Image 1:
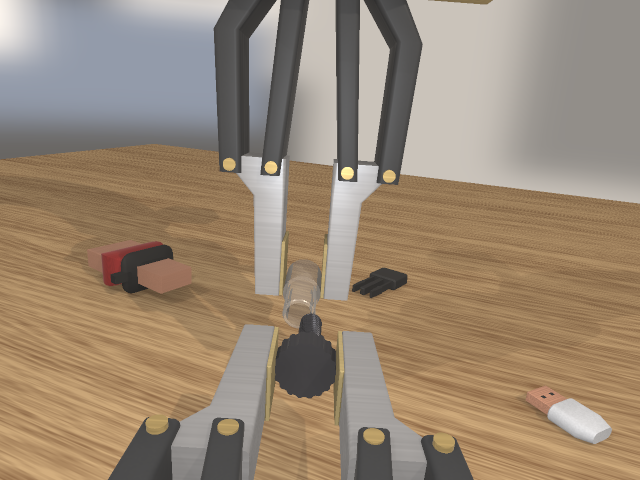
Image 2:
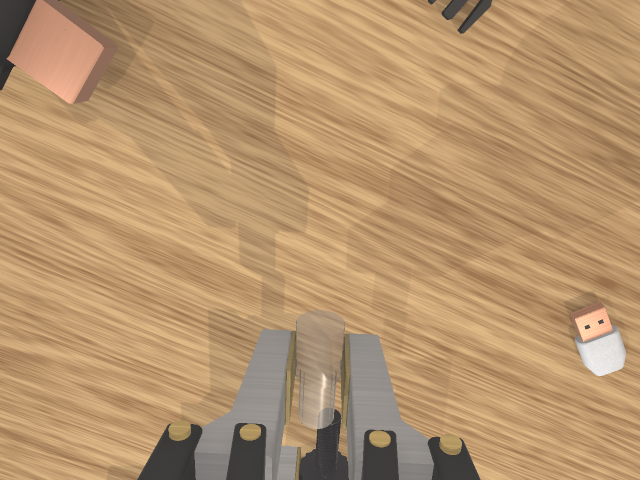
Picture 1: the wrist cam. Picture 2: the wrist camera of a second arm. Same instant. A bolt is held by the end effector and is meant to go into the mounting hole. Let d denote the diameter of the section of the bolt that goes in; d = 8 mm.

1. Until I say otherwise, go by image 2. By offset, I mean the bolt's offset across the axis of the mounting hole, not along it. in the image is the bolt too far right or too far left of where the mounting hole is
too far right

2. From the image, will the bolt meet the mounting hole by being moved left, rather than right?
Yes

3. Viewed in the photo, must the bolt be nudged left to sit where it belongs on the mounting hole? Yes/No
Yes

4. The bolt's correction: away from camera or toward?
Toward the camera.
